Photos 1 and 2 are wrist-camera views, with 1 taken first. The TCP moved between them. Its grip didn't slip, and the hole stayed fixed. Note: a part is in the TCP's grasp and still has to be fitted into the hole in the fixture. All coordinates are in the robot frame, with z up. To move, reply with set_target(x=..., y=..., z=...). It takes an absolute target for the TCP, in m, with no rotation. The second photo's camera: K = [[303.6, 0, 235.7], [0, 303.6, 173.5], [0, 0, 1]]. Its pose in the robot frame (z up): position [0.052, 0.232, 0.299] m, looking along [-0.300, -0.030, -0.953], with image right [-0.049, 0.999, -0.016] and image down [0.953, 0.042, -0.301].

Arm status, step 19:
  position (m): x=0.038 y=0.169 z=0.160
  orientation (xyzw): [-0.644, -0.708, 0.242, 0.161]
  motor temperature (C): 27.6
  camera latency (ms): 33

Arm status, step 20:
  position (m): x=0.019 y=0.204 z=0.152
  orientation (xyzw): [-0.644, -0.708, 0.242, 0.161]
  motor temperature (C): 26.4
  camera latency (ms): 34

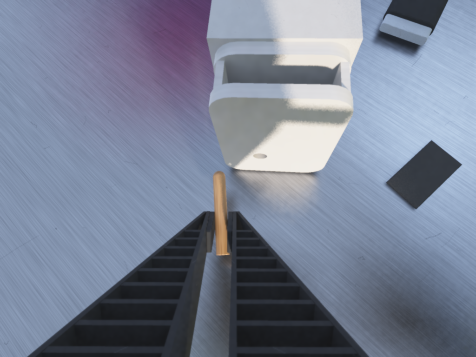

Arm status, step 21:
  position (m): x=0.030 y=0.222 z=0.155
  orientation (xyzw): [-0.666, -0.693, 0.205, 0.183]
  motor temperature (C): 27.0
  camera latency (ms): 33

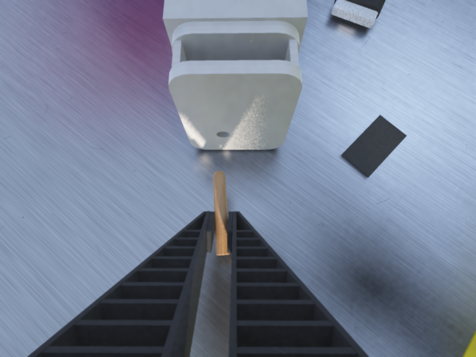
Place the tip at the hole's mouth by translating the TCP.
set_target(x=0.009, y=0.223, z=0.153)
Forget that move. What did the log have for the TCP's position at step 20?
x=0.019 y=0.204 z=0.152
